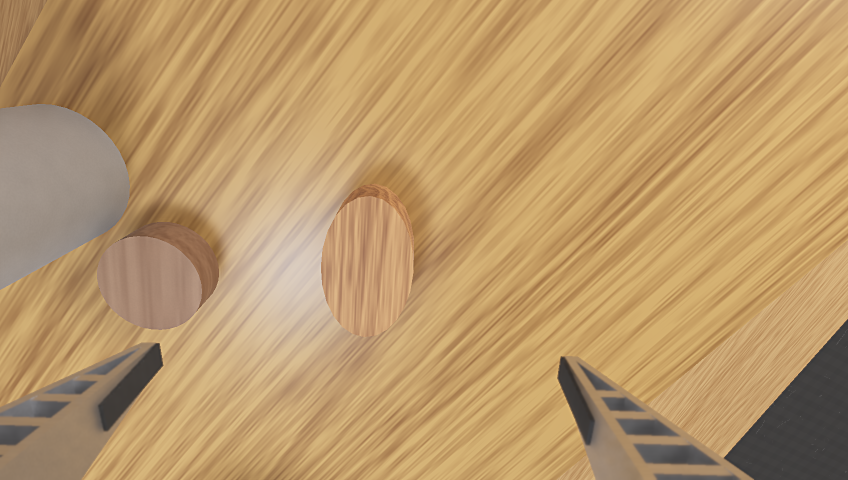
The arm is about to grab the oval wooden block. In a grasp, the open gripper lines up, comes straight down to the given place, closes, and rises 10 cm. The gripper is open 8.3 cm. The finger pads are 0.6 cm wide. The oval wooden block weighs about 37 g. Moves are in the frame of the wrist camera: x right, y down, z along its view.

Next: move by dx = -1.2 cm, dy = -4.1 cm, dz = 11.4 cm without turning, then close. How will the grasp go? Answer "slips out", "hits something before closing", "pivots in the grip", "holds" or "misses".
misses

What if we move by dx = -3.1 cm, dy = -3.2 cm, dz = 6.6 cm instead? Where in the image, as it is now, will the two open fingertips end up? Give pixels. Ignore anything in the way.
(173, 216) and (417, 225)

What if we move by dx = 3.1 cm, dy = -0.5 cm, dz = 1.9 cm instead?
(327, 315) and (660, 326)

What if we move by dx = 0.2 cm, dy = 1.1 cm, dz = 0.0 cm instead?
(173, 407) and (570, 419)

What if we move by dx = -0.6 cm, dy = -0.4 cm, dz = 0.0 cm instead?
(131, 335) and (528, 348)

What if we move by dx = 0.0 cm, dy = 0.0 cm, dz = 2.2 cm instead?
(208, 333) and (535, 344)

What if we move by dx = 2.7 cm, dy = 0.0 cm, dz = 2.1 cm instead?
(313, 334) and (641, 345)

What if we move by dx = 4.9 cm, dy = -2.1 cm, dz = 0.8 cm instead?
(399, 254) and (763, 267)
